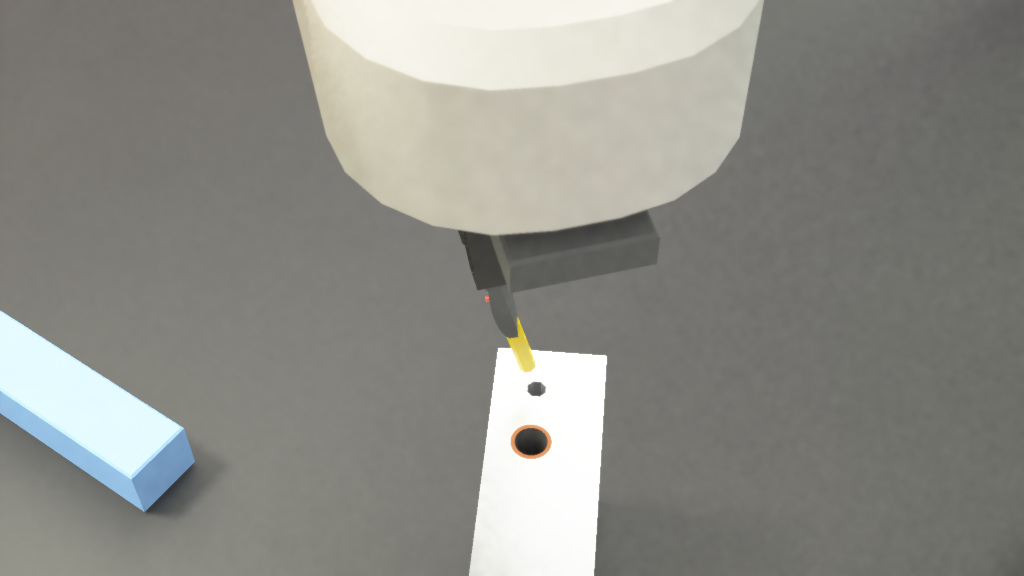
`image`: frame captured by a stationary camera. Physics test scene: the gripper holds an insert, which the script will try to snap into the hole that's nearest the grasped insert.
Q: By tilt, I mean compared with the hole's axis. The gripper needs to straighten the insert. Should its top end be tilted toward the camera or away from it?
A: away
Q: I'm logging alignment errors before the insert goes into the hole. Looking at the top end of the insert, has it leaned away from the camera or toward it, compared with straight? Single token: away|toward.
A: toward
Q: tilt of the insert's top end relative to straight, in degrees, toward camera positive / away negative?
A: +6°
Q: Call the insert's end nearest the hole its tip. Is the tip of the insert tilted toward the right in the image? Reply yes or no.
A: yes
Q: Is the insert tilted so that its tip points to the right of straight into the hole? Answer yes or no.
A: yes
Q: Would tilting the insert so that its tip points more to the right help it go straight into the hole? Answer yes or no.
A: no
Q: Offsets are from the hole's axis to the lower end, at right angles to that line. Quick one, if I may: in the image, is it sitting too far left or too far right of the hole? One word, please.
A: left
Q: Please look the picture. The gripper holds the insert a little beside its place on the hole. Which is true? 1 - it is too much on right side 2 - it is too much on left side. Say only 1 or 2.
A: 2
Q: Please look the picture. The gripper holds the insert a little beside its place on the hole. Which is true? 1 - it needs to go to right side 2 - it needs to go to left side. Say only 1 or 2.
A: 1
